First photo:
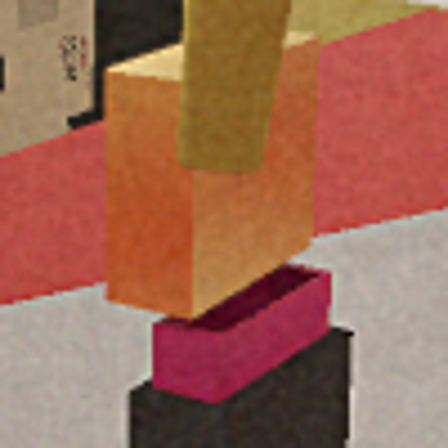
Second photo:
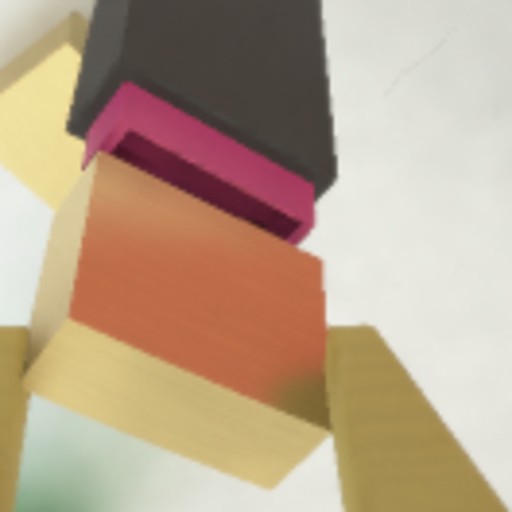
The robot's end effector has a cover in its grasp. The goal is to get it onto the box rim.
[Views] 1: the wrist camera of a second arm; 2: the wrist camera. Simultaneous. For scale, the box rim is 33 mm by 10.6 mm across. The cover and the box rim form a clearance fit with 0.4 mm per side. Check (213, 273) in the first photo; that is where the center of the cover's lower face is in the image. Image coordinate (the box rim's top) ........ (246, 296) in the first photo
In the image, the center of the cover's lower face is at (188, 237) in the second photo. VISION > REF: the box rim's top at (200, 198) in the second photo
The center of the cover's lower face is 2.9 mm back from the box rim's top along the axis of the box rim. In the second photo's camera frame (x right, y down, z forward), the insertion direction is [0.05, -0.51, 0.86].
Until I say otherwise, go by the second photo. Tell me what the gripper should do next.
Twist the cover 2.3° clockwise, as seen from its tail end. Move the cover 1.2 mm to the right and 4.9 mm nearer to the camera. Then slide it straight on.
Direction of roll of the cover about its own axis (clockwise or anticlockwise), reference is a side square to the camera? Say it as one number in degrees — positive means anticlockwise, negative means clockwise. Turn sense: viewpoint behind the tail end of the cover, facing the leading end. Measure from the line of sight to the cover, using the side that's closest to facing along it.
-27.3
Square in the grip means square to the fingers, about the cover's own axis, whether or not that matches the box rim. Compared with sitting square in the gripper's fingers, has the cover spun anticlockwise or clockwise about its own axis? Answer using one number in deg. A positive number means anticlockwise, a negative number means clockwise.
-30.2
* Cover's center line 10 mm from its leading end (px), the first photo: (214, 208)
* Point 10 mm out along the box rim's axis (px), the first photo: (247, 231)
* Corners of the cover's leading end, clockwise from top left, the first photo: (105, 302), (232, 232), (312, 247), (191, 321)
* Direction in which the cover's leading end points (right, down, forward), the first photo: [-0.05, 0.94, 0.34]
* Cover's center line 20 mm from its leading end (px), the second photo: (181, 336)
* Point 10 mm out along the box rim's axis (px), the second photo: (197, 244)
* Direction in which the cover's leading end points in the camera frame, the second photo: [0.05, -0.51, 0.86]
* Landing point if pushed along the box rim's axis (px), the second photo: (189, 224)
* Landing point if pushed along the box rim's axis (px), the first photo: (213, 292)
